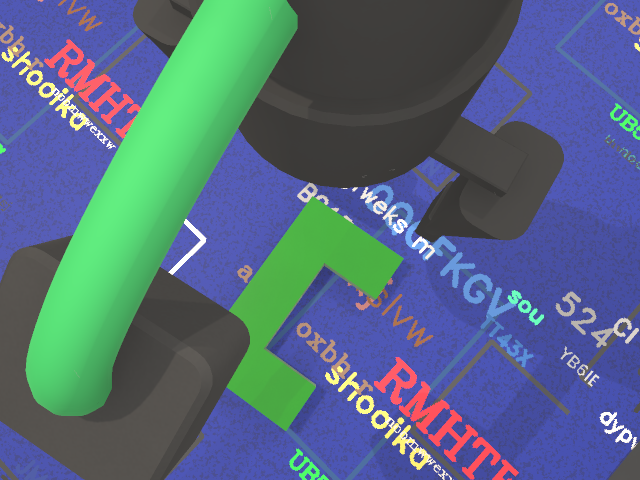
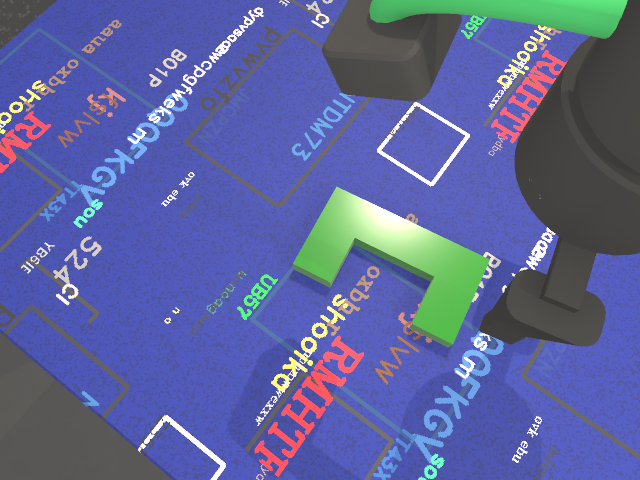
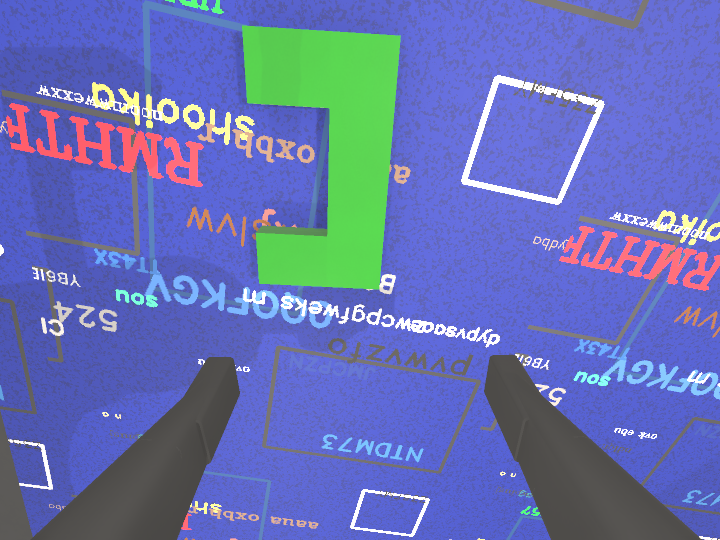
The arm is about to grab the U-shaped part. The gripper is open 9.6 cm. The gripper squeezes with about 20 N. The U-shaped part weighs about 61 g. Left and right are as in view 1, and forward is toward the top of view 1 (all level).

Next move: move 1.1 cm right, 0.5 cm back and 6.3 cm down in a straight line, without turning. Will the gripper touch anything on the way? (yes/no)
no
